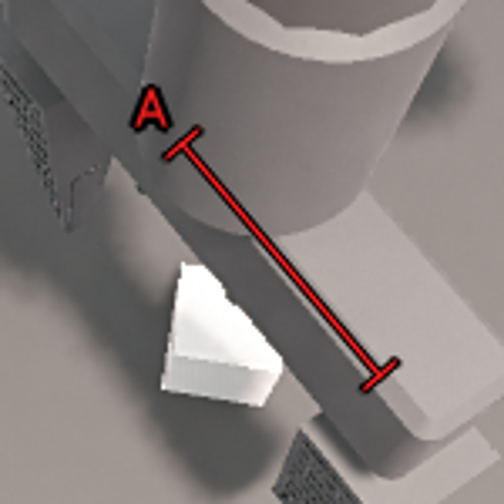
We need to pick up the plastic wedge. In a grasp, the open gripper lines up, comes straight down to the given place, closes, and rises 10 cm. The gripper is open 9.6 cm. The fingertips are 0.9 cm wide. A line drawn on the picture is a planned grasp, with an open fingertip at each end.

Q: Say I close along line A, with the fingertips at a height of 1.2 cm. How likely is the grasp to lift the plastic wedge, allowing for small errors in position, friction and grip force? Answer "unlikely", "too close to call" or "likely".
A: unlikely
